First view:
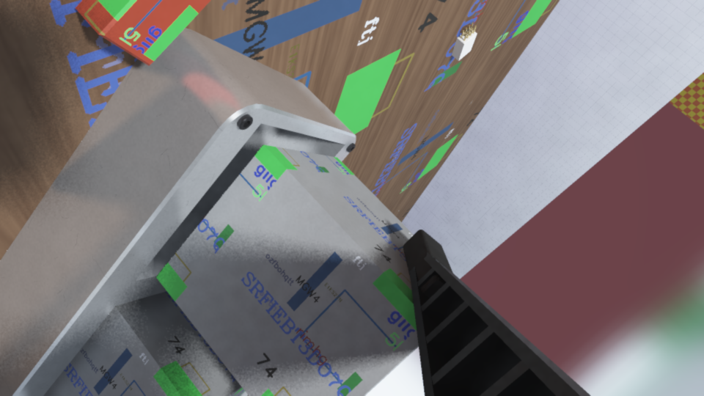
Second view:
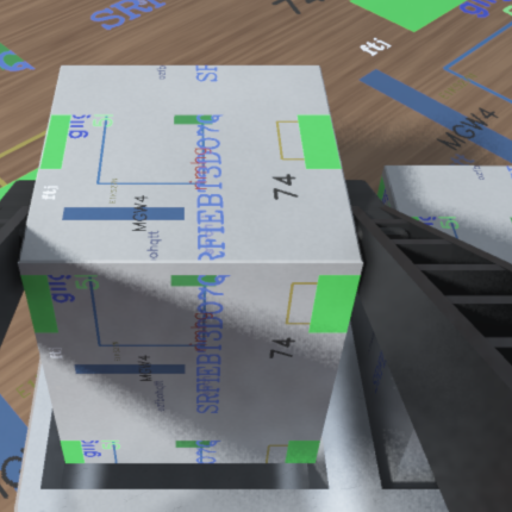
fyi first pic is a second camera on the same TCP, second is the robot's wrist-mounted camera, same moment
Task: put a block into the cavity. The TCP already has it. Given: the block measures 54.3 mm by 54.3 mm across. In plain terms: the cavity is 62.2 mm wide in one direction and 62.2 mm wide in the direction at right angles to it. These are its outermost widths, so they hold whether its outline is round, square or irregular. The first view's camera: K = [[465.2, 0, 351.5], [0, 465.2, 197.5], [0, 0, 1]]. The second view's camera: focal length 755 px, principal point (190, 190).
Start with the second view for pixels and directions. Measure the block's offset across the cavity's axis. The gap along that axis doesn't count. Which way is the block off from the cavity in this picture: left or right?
right
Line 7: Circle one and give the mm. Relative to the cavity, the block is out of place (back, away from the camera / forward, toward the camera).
Back, away from the camera, 0.9 mm
